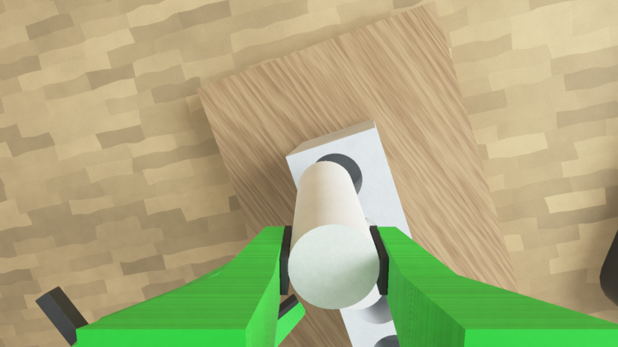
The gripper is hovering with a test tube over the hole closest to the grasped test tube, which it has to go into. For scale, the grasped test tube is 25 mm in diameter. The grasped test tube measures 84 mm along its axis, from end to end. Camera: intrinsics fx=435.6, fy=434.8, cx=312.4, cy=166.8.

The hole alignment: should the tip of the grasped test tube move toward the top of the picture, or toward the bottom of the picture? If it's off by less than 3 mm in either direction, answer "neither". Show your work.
Tip at [325, 187], hole at [335, 179]
Gap along the axis ≈ 16.6 mm
Pushed straight in, it lands at [328, 179]
Its miss has a component of 0.3 px toward the bottom of the picture
Scale that way ≈ 1.97 px/mm
Offset = 0.3 / 1.97 = 0.2 mm
=> neither
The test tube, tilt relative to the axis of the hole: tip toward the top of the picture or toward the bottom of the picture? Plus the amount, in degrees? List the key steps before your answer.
Tip at [325, 187]
50 mm back along its center line: [329, 224]
If it were straight, that would be at [312, 219]
The difference has a component of 5.2 px toward the bottom of the picture
At about 2.76 px/mm, that's 5.2 / 2.76 = 1.9 mm
Its rear end leans asin(1.9 / 50) = 2° that way, so its tip points toward the top of the picture
=> Up, 2 degrees
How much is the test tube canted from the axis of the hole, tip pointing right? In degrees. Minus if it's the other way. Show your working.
Tip at [325, 187]
50 mm back along its center line: [329, 224]
If it were straight, that would be at [312, 219]
The difference has a component of 17.1 px right
At about 2.86 px/mm, that's 17.1 / 2.86 = 6.0 mm
Its rear end leans asin(6.0 / 50) = 7° that way, so its tip points left
=> -7
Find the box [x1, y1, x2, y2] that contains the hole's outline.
[309, 153, 362, 205]
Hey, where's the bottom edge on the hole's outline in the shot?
[335, 205]
